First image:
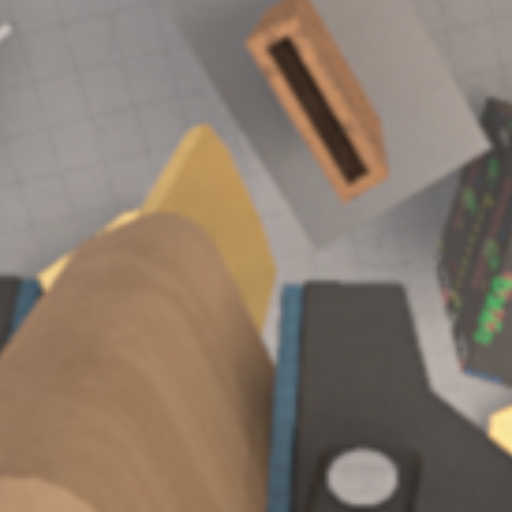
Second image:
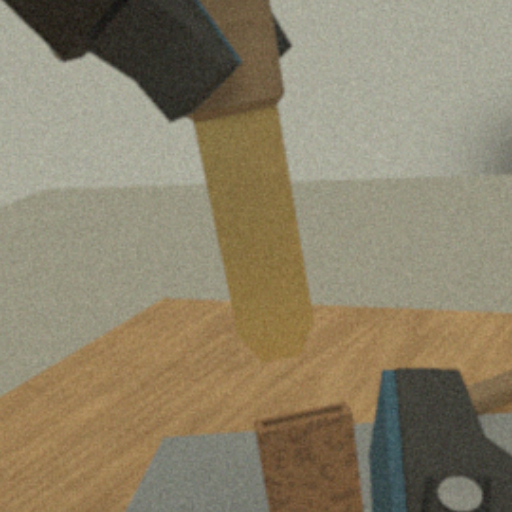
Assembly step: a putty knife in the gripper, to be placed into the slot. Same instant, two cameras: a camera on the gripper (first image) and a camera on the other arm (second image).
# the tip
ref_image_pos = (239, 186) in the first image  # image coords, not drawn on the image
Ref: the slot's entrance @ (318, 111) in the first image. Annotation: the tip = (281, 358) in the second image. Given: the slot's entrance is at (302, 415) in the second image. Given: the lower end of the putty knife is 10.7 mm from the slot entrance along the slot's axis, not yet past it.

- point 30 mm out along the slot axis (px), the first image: (314, 150)
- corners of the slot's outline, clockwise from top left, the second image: (261, 421), (340, 404), (343, 410), (263, 427)
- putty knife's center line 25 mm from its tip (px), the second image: (262, 256)
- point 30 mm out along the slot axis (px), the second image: (284, 294)
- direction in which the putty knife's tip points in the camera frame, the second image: [0.19, 0.87, 0.46]
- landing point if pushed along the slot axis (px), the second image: (287, 398)
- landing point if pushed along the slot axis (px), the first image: (245, 170)

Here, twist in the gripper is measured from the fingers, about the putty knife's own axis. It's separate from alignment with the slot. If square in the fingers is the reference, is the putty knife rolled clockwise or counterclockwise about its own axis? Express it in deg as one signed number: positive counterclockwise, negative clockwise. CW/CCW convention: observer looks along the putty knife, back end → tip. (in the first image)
+25

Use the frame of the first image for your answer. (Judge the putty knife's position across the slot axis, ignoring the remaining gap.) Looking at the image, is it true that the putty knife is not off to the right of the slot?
Yes

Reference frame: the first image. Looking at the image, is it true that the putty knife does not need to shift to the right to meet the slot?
No

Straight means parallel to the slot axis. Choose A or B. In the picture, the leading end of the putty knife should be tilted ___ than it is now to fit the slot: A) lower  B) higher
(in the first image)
A

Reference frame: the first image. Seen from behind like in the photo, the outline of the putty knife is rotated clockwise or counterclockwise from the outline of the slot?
clockwise

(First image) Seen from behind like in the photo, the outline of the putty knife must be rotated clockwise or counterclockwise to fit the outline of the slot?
counterclockwise

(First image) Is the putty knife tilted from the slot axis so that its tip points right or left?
right

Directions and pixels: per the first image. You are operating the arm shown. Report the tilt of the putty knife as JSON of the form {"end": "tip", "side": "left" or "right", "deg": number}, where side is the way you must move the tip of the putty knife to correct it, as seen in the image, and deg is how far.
{"end": "tip", "side": "left", "deg": 2}

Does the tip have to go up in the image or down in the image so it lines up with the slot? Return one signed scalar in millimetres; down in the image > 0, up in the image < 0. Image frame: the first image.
-7.2

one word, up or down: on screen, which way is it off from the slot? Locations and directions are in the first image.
down
